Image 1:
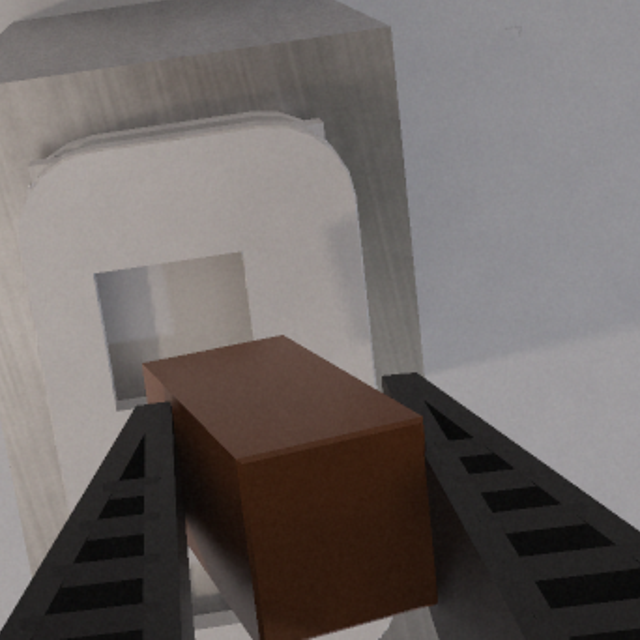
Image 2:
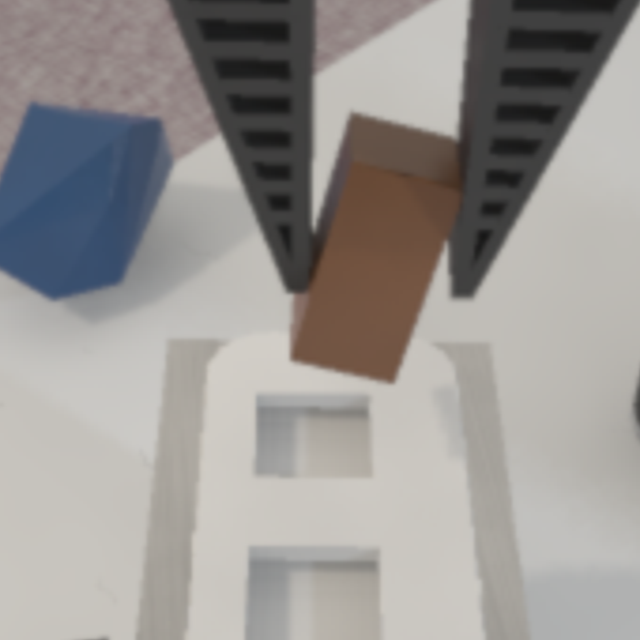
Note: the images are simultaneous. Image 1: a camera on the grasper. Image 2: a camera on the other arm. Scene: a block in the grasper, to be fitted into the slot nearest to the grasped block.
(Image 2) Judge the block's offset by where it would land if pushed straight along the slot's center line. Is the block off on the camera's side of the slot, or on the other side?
the camera's side
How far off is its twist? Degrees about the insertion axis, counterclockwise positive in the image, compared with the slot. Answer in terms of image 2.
-2
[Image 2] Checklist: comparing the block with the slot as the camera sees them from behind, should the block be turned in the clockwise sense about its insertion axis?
No
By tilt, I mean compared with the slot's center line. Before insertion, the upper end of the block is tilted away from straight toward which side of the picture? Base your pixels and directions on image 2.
Right
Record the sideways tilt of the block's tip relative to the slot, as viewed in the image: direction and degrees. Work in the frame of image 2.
Left, 14°
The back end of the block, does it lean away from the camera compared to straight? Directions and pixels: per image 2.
Yes
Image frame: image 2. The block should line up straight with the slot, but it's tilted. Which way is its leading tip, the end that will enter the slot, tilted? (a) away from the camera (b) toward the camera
b
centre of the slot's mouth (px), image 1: x=178, y=332
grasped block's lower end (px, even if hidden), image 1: x=222, y=419
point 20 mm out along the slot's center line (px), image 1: x=183, y=381
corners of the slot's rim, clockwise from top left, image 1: x=92, y=273, x=242, y=251, x=261, y=389, x=116, y=411
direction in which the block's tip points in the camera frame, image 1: [-0.27, -0.08, 0.96]
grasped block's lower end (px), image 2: x=341, y=343
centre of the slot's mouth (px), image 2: x=313, y=434
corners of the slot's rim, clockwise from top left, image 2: x=256, y=392, x=370, y=394, x=374, y=478, x=253, y=476
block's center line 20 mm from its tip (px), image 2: x=368, y=261
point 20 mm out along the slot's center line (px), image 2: x=315, y=366
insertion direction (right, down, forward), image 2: [-0.03, 0.74, 0.67]
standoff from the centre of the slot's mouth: 29 mm
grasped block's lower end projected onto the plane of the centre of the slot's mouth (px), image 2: x=336, y=444
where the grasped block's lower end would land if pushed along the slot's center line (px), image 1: x=209, y=343
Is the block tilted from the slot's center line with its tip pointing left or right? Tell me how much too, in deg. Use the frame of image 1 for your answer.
14 deg left
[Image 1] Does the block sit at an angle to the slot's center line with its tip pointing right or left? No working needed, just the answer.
left
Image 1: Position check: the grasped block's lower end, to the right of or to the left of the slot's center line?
right
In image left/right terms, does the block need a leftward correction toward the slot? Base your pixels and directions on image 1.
Yes
